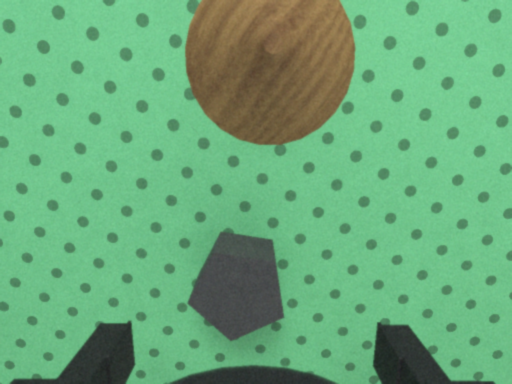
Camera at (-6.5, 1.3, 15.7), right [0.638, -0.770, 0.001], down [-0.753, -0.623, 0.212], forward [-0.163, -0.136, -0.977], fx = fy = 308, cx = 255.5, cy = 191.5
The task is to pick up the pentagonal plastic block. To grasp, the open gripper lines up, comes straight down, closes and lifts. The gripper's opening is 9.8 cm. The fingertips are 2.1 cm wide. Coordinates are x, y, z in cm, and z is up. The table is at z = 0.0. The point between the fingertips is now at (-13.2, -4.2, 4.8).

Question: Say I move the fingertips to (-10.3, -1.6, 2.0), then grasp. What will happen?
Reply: A finger catches its edge, and pushes it aside.

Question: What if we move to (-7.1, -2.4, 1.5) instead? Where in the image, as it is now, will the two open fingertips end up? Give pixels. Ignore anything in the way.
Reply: (204, 185) and (412, 187)

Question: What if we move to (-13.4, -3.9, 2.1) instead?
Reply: (147, 304) and (346, 305)
